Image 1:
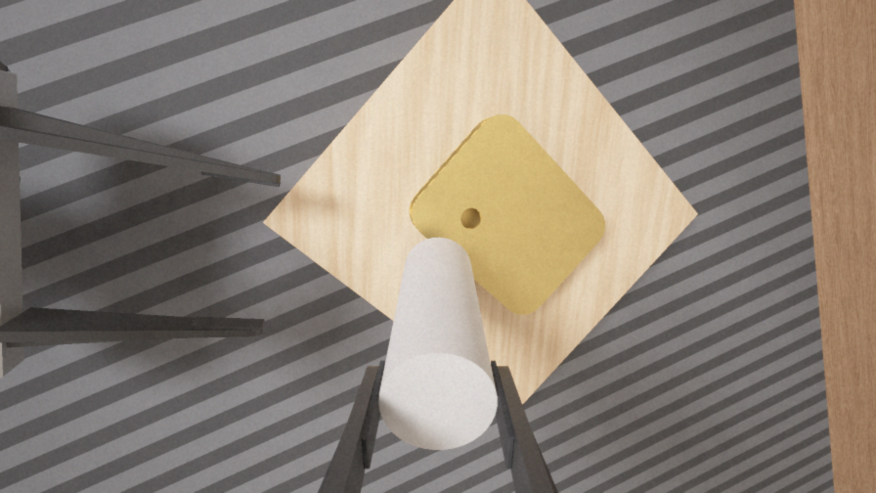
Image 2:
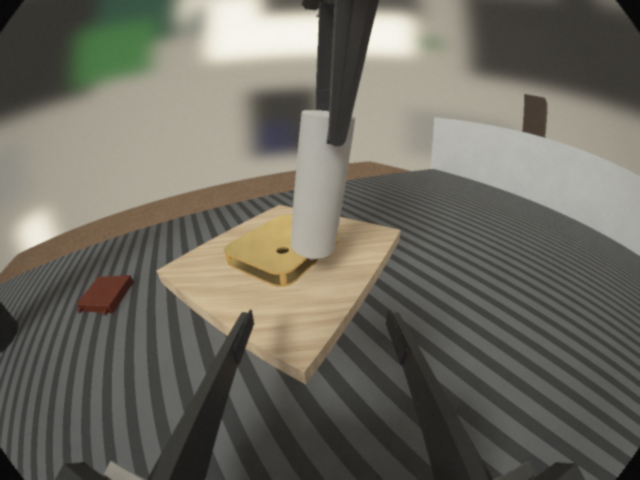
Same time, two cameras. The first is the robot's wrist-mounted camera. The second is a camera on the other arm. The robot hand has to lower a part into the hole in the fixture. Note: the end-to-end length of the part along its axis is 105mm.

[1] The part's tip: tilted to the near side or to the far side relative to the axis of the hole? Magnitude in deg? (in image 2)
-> Far side, 10 degrees

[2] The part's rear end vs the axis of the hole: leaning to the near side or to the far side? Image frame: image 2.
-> Near side

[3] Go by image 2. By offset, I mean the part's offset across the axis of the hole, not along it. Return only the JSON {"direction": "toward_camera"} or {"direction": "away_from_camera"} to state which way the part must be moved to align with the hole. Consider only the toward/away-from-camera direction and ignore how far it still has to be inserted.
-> {"direction": "away_from_camera"}

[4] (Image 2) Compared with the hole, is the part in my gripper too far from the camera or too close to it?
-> It's too close to the camera.

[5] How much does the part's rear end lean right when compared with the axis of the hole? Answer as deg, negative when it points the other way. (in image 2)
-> +6

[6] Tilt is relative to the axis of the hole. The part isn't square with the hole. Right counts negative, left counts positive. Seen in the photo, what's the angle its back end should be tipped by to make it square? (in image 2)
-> 6°
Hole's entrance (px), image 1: [471, 218]
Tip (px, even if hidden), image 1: [438, 261]
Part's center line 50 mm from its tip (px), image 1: [438, 305]
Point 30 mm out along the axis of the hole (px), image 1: [488, 228]
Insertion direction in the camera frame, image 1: [-0.19, -0.22, 0.96]
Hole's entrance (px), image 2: [282, 250]
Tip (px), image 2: [311, 255]
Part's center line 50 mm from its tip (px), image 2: [318, 198]
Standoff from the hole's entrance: 0.003 m
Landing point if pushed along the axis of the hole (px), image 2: [311, 258]
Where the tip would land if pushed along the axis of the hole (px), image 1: [436, 259]

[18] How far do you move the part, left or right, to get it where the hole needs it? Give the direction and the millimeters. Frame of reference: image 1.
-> 19 mm right

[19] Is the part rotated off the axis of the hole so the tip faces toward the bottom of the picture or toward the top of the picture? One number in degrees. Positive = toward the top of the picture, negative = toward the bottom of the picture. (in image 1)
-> +5

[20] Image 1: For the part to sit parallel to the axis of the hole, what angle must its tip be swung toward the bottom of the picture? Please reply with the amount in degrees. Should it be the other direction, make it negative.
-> +5
